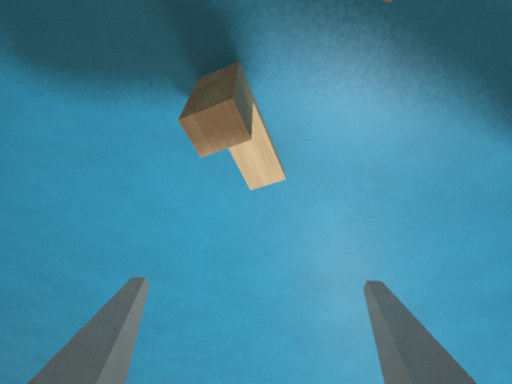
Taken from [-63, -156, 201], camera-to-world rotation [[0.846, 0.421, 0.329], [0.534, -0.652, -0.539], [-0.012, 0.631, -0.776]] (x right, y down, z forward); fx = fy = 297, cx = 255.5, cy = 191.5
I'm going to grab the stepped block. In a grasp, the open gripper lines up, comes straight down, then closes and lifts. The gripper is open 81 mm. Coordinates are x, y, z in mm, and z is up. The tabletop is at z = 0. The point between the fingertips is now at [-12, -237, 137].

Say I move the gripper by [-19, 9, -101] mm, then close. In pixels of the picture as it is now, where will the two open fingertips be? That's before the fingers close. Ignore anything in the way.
[171, 118] and [306, 119]

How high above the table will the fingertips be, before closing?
36 mm

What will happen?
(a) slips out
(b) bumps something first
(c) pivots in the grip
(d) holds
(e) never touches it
d
